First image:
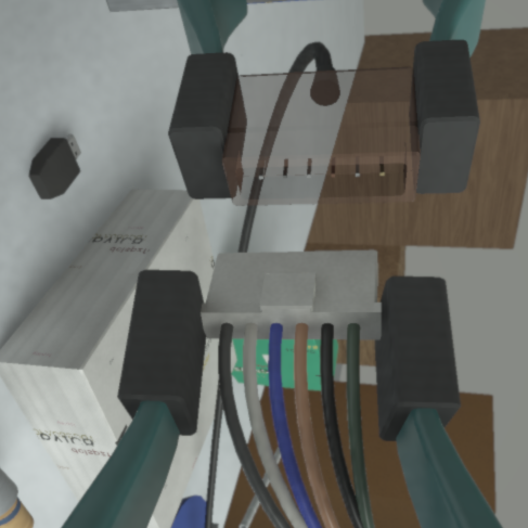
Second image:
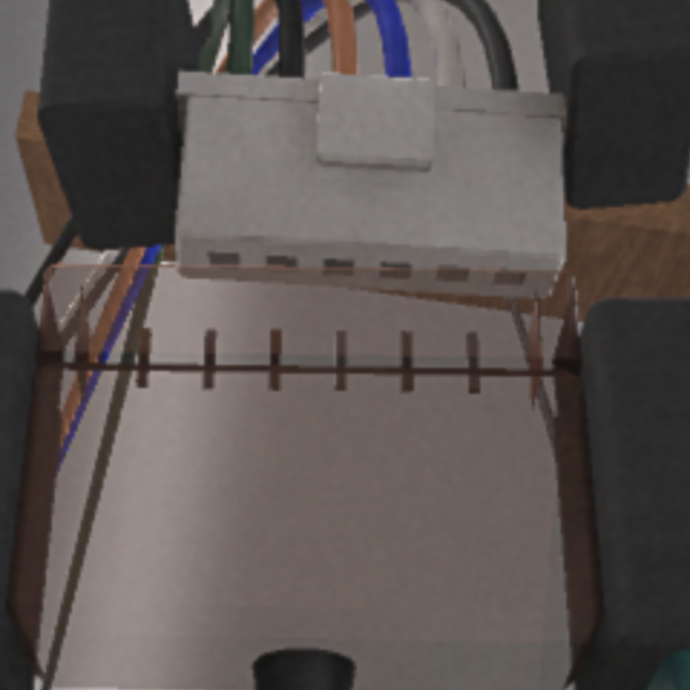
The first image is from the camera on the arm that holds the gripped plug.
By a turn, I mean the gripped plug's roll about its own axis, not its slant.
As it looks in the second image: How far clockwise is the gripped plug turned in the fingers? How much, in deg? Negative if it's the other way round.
8

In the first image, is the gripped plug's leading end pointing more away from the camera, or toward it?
away

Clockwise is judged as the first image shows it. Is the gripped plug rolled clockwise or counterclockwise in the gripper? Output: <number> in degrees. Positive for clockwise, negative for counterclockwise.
-8
